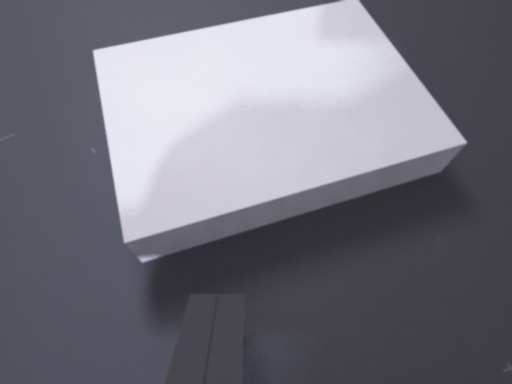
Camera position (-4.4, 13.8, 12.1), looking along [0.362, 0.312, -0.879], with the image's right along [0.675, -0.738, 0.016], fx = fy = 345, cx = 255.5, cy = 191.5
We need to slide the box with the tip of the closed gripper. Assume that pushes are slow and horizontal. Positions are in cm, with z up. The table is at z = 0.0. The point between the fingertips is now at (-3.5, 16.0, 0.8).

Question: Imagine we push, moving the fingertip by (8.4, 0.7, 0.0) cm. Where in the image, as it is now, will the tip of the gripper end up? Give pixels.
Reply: (353, 136)

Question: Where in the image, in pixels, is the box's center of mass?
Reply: (265, 110)

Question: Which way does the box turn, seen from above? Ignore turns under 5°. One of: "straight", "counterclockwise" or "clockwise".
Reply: counterclockwise

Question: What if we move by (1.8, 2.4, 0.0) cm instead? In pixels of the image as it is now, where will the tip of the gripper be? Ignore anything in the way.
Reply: (206, 220)

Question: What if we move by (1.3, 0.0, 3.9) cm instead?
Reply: (246, 228)

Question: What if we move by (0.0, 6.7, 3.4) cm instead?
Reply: (46, 119)

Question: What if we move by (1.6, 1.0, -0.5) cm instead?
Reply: (231, 252)

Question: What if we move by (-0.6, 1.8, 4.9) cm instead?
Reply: (116, 217)

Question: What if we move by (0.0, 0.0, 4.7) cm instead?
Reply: (199, 258)
